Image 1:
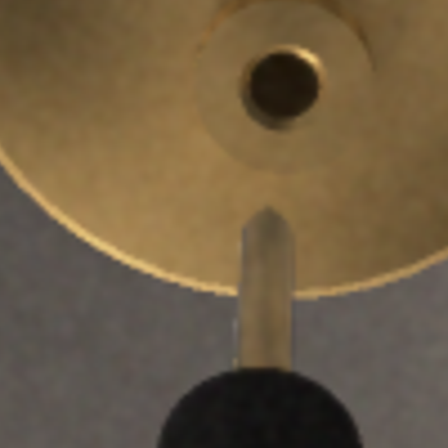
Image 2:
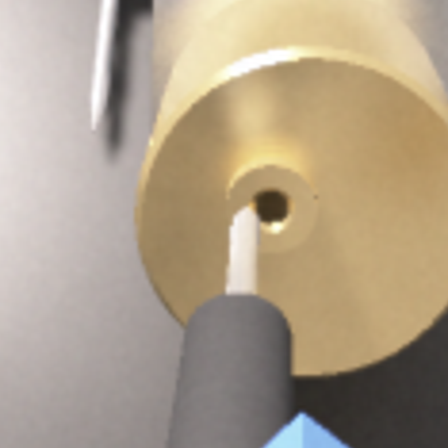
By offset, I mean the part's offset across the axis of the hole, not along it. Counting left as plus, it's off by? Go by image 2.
3.7 mm

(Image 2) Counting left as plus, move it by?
-3.7 mm

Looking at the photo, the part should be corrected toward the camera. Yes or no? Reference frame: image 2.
No

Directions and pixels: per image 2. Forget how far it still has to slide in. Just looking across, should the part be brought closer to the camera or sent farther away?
farther away

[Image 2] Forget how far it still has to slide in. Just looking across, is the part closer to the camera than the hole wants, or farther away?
closer
